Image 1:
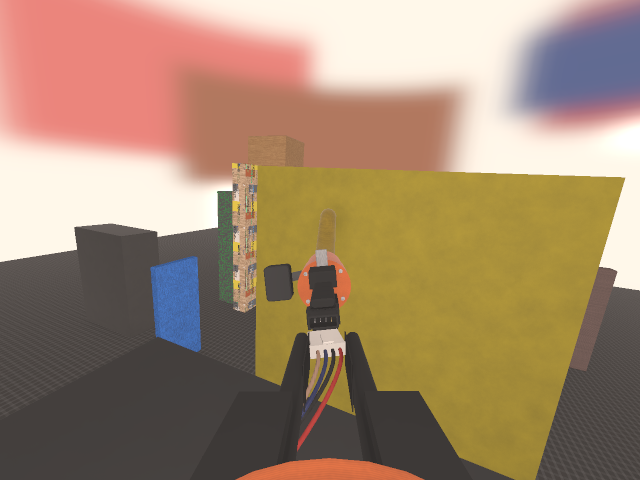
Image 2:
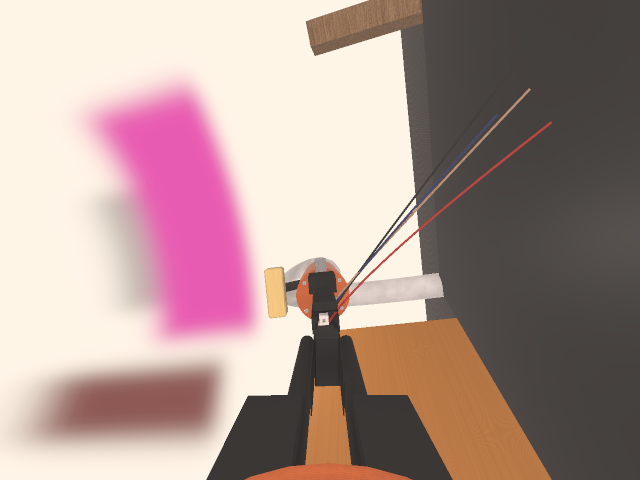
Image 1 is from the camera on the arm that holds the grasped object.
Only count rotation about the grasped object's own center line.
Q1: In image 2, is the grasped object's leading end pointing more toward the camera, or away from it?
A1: Toward
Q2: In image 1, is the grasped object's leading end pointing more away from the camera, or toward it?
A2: Away
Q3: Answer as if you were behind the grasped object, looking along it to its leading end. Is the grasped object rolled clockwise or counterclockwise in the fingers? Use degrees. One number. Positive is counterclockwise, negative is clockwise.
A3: 2
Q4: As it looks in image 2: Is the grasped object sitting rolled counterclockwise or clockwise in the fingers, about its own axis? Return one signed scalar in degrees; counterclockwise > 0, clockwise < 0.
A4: -2
